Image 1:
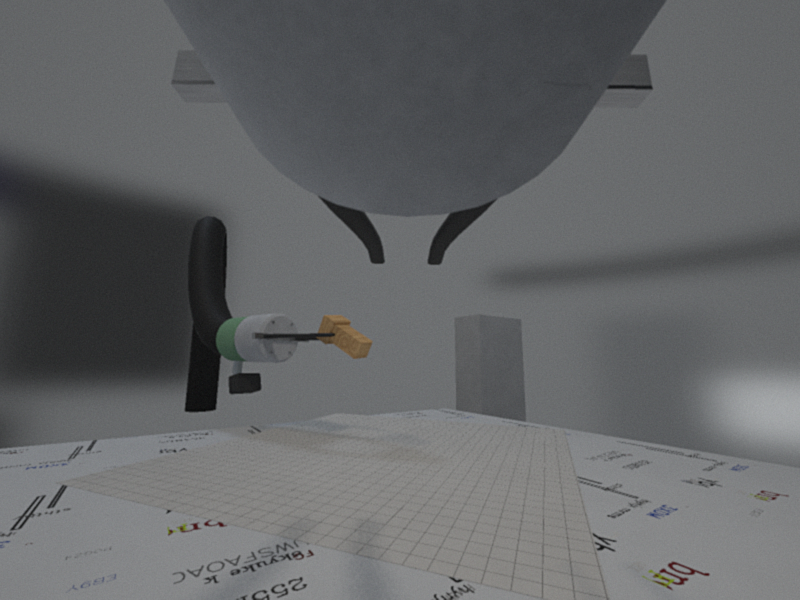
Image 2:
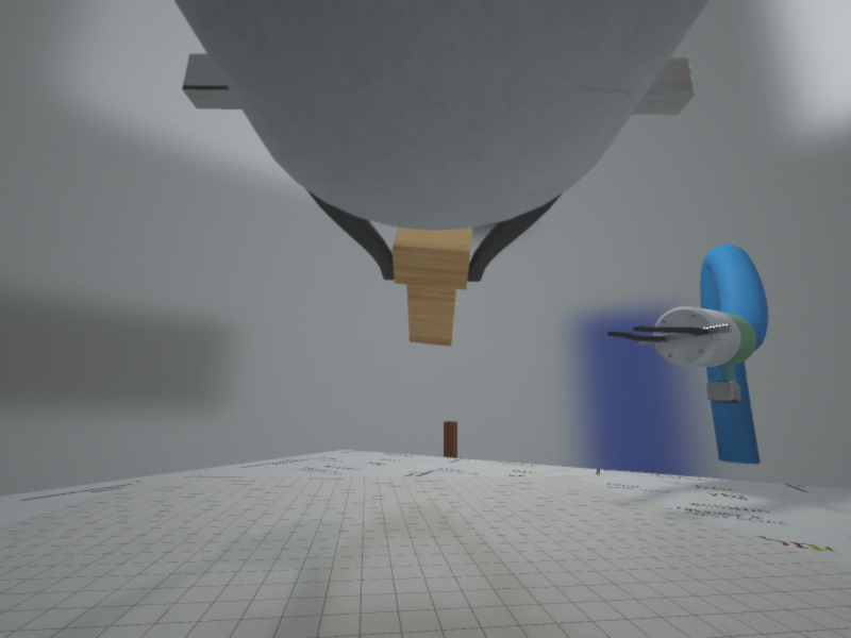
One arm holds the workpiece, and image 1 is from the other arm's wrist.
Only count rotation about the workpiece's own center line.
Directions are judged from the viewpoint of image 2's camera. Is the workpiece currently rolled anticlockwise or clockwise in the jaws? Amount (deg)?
clockwise, 6°

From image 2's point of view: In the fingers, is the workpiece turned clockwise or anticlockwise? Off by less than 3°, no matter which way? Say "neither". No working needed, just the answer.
clockwise
